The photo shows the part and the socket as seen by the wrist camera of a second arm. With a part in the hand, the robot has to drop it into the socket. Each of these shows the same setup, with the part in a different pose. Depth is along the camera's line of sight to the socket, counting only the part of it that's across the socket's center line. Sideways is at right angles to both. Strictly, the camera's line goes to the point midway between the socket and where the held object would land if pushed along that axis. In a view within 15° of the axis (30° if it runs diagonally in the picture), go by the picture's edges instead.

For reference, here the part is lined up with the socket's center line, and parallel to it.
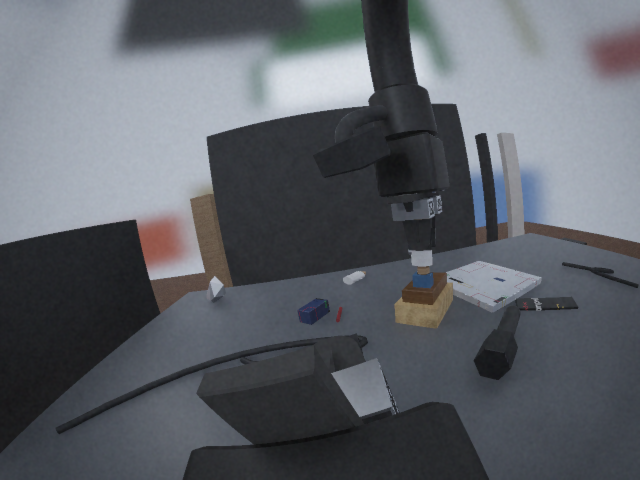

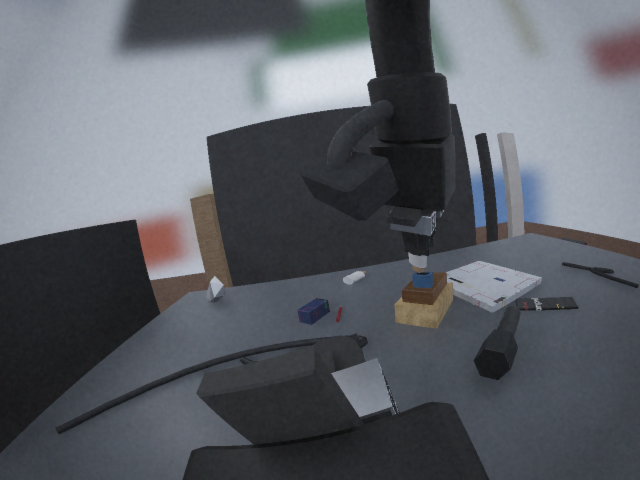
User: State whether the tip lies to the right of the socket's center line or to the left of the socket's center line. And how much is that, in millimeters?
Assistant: Left, 5.2 mm

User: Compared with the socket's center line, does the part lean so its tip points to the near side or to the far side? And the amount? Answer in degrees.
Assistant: Far side, 21 degrees

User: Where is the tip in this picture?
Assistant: (417, 270)

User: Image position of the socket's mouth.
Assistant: (422, 273)

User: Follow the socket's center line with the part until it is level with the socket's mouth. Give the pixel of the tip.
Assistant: (417, 273)

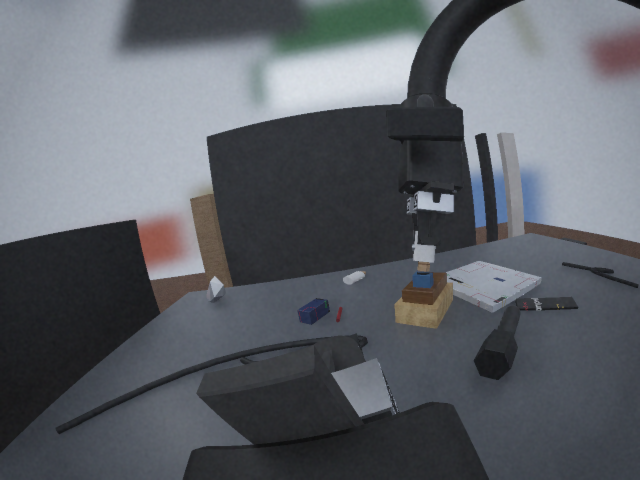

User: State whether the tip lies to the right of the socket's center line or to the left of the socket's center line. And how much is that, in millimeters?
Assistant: Right, 0.1 mm

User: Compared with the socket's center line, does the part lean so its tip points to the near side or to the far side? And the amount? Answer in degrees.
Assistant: Near side, 13 degrees

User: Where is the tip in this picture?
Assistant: (422, 270)

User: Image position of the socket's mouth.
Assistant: (422, 273)

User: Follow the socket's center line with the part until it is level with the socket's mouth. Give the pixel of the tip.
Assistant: (422, 273)

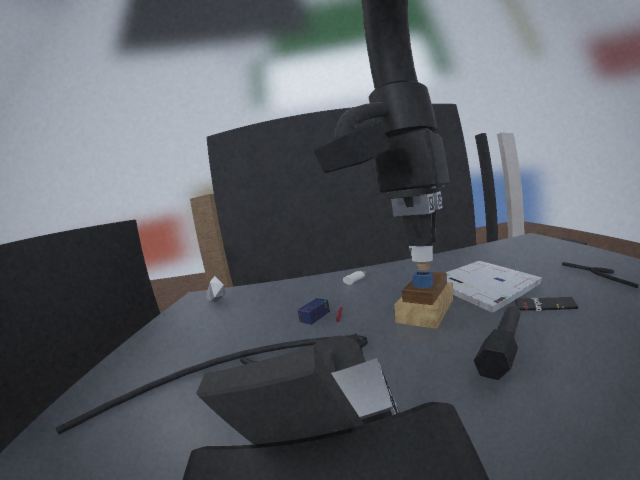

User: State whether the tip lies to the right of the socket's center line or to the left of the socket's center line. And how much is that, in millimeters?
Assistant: Right, 0.7 mm

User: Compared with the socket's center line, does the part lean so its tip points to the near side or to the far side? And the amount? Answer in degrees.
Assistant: 0 degrees

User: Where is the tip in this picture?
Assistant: (423, 269)

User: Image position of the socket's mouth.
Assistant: (422, 273)

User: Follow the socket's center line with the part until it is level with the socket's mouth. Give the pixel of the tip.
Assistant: (423, 272)

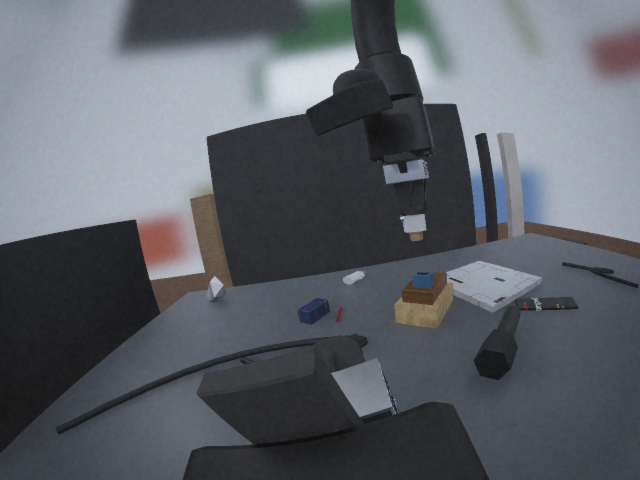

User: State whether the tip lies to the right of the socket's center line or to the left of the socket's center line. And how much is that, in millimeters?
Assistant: Left, 3.9 mm

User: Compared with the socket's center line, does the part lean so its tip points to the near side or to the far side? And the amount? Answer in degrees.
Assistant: Far side, 1 degree

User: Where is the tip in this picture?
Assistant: (416, 240)

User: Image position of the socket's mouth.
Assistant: (422, 273)

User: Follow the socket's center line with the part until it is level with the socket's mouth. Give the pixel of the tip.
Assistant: (418, 273)

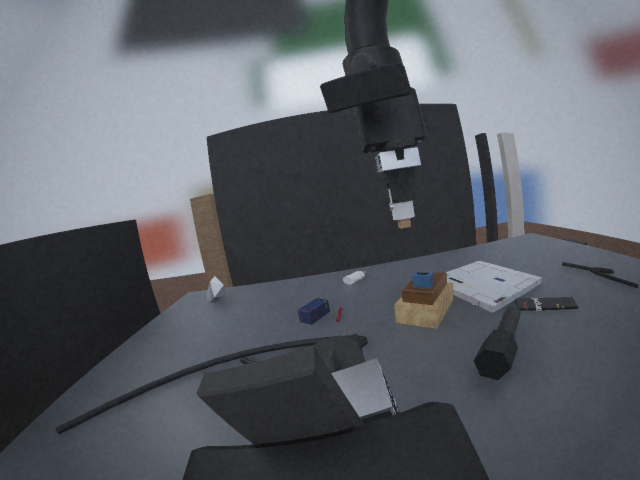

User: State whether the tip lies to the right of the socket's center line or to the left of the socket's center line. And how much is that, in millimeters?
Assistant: Left, 13.8 mm

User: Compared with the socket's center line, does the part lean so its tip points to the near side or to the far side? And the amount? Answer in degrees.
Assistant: Far side, 3 degrees

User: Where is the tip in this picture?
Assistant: (405, 227)

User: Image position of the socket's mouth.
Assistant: (422, 273)

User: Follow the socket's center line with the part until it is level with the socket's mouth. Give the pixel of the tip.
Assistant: (409, 272)
